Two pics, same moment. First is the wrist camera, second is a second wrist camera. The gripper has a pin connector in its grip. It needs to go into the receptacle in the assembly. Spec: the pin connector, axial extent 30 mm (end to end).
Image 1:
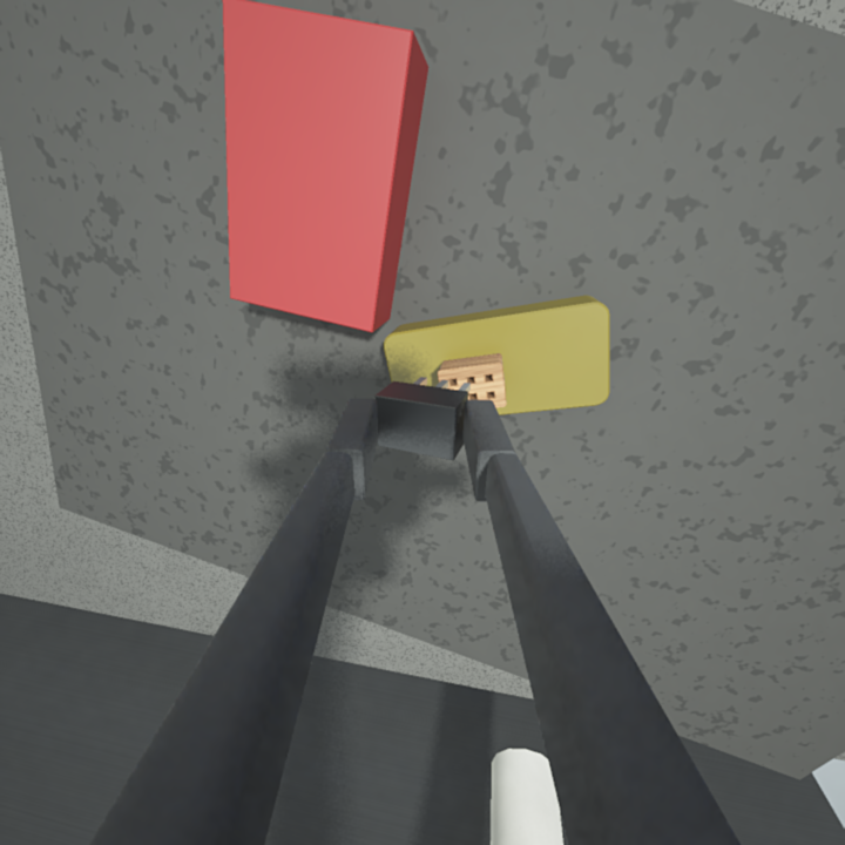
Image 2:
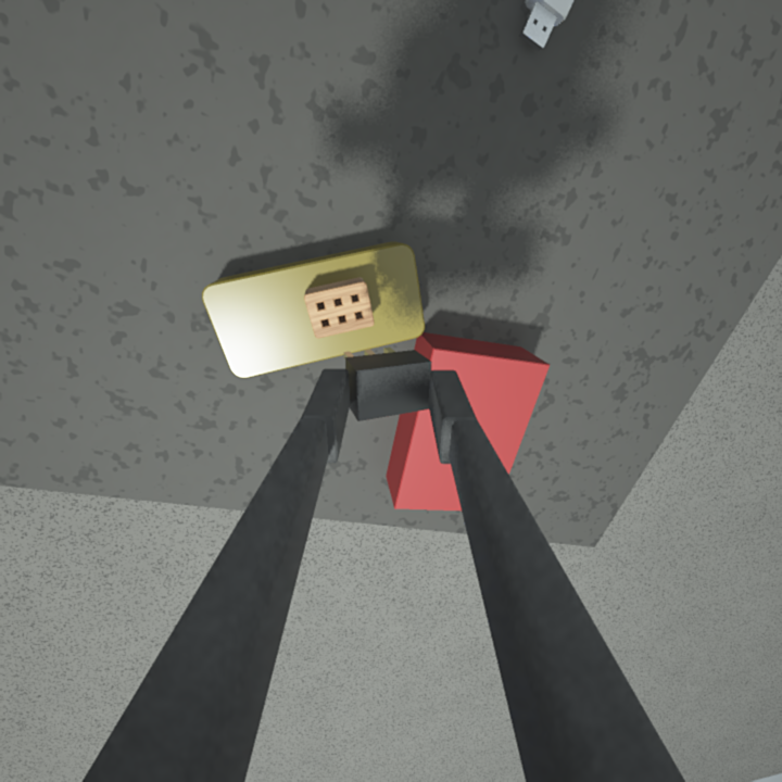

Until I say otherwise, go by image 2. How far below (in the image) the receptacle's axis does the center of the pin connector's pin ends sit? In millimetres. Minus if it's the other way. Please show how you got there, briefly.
Leading end at (367, 362), receptacle at (340, 310)
Gap along the axis ≈ 38.5 mm
Pushed straight in, it lands at (358, 335)
Its miss has a component of 25.0 px toward the bottom of the picture
Scale that way ≈ 2.1 px/mm
Offset = 25.0 / 2.1 = 11.9 mm
So: 11.9
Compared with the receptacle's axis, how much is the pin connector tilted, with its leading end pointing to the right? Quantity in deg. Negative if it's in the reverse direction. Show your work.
Leading end at (367, 362)
20 mm back along its center line: (385, 380)
If it were straight, that would be at (374, 382)
The difference has a component of 11.0 px to the right
At about 2.94 px/mm, that's 11.0 / 2.94 = 3.7 mm
Its back end leans asin(3.7 / 20) = 11° that way, so its leading end points to the left
So: -11
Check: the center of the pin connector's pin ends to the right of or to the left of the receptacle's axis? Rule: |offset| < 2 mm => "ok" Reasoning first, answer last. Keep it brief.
Leading end at (367, 362), receptacle at (340, 310)
Gap along the axis ≈ 38.5 mm
Pushed straight in, it lands at (358, 335)
Its miss has a component of 16.7 px to the right
Scale that way ≈ 2.14 px/mm
Offset = 16.7 / 2.14 = 7.8 mm
So: right
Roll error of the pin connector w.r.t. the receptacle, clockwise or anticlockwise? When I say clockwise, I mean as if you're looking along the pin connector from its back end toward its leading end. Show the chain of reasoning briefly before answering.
Across its leading end, its midline runs from (344, 365) to (389, 359)
Matched to the receptacle, that would run from (344, 369) to (389, 355)
So it's rolled about 11° clockwise
So: clockwise
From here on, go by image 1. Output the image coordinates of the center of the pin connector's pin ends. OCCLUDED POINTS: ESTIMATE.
(444, 393)
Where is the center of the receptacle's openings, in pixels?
(471, 389)
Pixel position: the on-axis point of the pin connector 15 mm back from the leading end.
(430, 409)
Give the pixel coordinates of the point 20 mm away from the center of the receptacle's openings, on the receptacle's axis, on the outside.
(468, 406)
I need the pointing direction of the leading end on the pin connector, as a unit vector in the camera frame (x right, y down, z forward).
[0.35, -0.40, 0.84]
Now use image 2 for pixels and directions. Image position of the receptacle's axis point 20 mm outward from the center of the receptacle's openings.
(342, 321)
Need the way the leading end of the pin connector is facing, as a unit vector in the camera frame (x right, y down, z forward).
[-0.35, -0.38, 0.86]
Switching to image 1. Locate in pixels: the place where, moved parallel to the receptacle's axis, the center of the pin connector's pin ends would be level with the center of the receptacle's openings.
(455, 362)
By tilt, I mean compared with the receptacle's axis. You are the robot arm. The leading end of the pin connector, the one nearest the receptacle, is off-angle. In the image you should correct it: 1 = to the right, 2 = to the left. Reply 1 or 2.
2
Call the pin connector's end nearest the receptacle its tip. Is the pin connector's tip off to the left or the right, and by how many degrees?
The right, 10°
